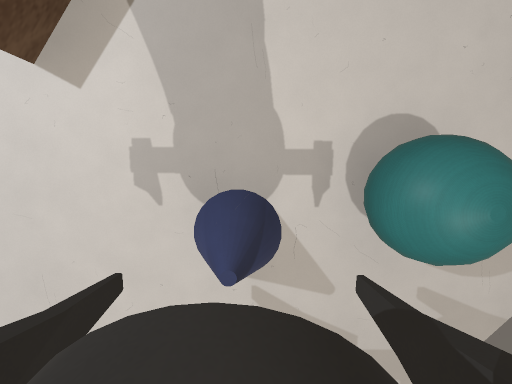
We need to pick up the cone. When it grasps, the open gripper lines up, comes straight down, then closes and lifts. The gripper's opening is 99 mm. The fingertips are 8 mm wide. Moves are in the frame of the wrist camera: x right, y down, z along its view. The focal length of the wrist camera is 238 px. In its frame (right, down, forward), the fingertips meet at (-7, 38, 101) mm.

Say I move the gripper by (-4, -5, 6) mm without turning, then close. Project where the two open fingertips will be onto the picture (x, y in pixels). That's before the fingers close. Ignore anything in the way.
(121, 265) and (341, 267)

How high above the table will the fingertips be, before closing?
56 mm

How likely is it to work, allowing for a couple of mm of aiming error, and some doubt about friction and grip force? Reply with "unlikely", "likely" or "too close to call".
likely

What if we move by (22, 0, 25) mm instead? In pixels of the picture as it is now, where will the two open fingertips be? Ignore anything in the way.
(191, 263) and (377, 265)

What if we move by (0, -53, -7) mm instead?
(112, 152) and (363, 155)

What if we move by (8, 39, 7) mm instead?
(149, 361) and (366, 361)

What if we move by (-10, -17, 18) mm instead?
(122, 232) and (321, 235)
